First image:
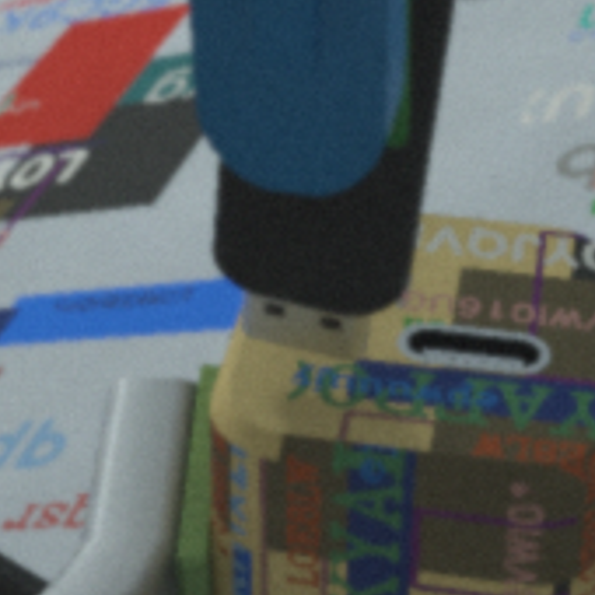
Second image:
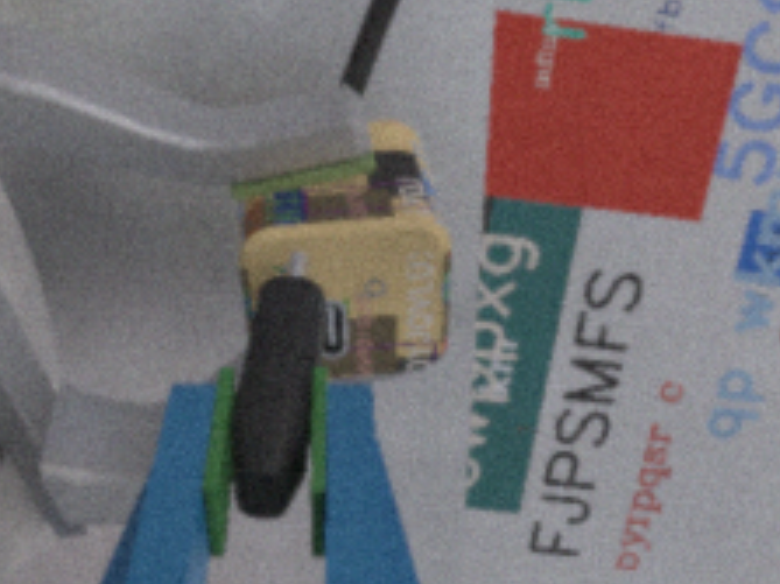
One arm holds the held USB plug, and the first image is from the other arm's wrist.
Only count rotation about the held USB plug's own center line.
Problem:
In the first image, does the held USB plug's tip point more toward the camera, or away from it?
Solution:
away

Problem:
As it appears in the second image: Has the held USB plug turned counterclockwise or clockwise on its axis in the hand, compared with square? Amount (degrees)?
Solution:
1° clockwise
